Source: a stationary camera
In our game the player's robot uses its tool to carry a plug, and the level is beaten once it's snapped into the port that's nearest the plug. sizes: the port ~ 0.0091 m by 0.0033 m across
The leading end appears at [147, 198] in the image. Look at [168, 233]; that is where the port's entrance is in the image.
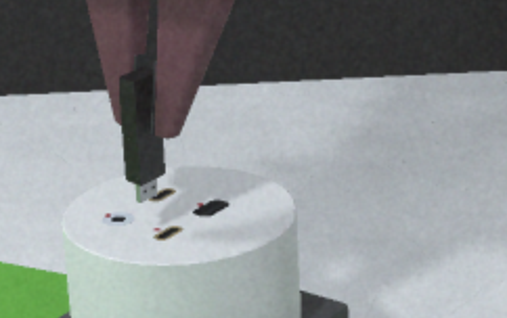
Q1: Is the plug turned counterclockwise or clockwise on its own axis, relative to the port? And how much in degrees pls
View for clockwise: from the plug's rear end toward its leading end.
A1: Hard to tell from this view: probably between 9 degrees clockwise and 27 degrees counterclockwise. I'd look again from closer, or from another side.
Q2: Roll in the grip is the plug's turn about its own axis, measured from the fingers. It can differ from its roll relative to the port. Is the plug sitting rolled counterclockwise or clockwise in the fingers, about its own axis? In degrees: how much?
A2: Unclear from this view: somewhere between 32 degrees clockwise and 4 degrees counterclockwise. A closer look or another angle would help.
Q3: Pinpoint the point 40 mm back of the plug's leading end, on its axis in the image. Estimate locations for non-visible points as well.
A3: [138, 77]
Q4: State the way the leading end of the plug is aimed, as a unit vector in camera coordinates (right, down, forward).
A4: [0.05, 0.90, 0.43]
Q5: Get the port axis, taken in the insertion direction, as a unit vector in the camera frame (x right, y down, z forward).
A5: [0.06, 0.91, 0.40]
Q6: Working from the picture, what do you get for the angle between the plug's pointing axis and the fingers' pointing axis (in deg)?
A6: 12 degrees
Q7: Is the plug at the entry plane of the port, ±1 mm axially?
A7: no
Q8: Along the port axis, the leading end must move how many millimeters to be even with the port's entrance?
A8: 13.4 mm
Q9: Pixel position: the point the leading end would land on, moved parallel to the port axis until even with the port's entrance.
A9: [150, 237]
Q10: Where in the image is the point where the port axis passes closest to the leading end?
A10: [165, 193]
